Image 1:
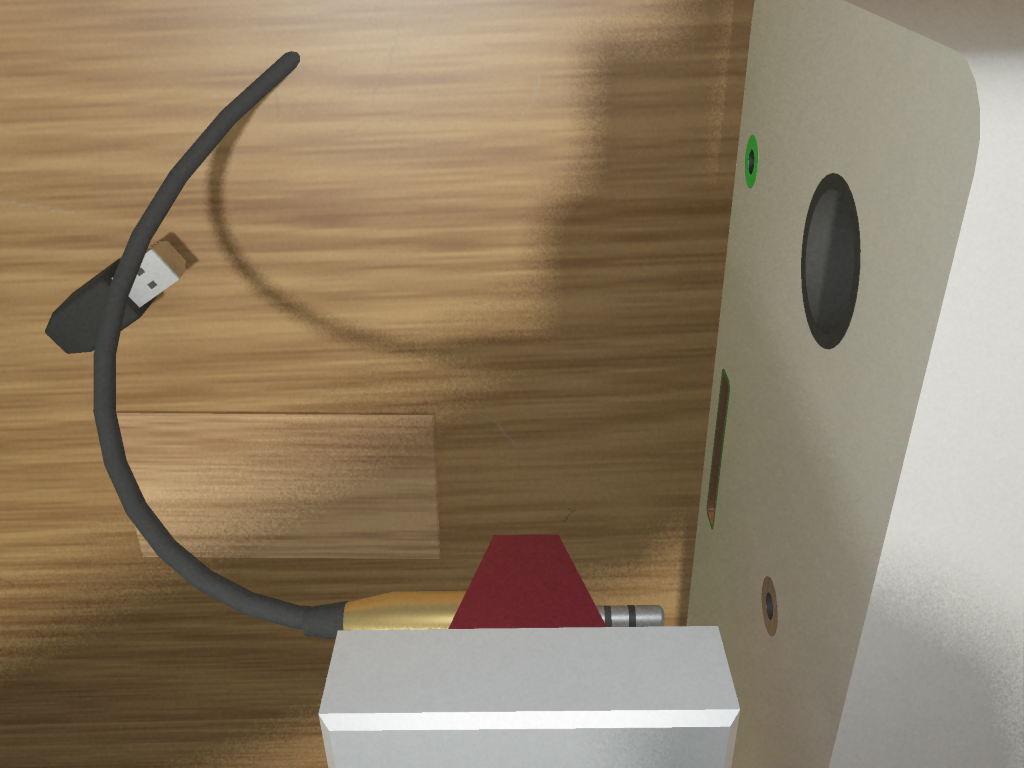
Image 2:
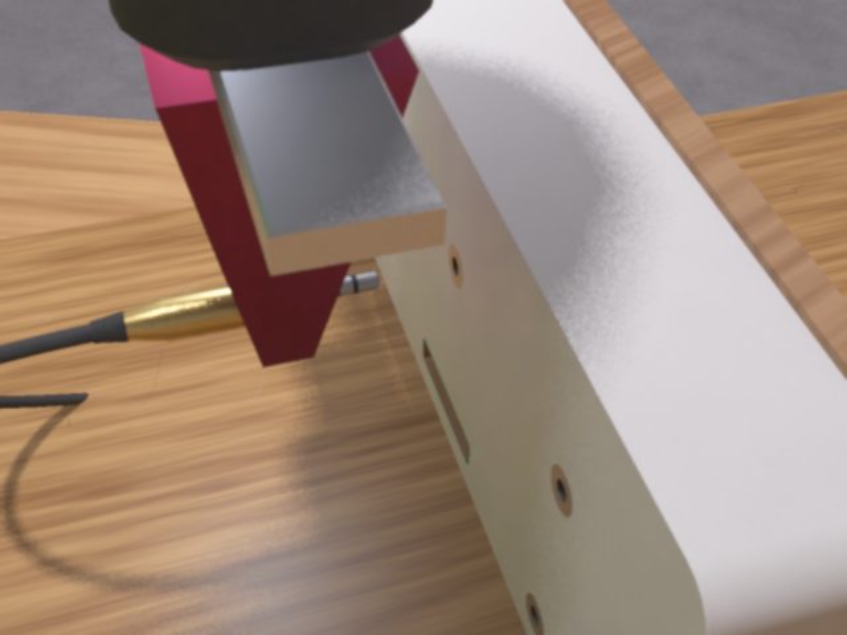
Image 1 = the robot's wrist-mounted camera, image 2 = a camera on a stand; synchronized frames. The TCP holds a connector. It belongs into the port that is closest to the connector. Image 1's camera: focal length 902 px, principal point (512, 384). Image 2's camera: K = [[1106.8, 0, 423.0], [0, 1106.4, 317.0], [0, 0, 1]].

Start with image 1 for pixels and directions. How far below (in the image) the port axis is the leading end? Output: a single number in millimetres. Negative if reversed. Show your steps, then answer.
Leading end at (663, 617), port at (769, 606)
Gap along the axis ≈ 15.6 mm
Pushed straight in, it lands at (770, 615)
Its miss has a component of 9.9 px toward the bottom of the picture
Scale that way ≈ 7.07 px/mm
Offset = 9.9 / 7.07 = 1.4 mm
Answer: 1.4
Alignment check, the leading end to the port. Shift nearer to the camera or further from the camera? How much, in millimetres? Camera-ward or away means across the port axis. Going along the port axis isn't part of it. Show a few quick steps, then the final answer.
Image 1: leading end at (663, 617), port at (769, 606)
Image 2: leading end at (378, 280), port at (455, 266)
Let g be the gap along the axis, d the offset away from image 1's camera, and s the offset downward in image 1
s ≈ 1.4 mm
In image 1 it looks 15.1 mm out along the axis: 0.97 g + 0.25 d = 15.1
In image 2 it looks -0.1 mm across the axis (down is positive): 1.0 d = -0.1
Solving: g = 15.6 mm, d = -0.1 mm
Answer: further, 0.1 mm
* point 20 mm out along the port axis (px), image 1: (633, 607)
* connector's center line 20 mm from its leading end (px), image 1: (526, 618)
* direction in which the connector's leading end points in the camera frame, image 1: [1.00, -0.02, -0.01]
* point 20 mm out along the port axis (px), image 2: (354, 284)
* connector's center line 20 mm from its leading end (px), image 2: (272, 299)
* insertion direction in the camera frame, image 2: [0.96, -0.19, 0.23]
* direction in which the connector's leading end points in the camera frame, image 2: [0.96, -0.19, 0.23]
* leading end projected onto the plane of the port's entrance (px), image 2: (457, 265)
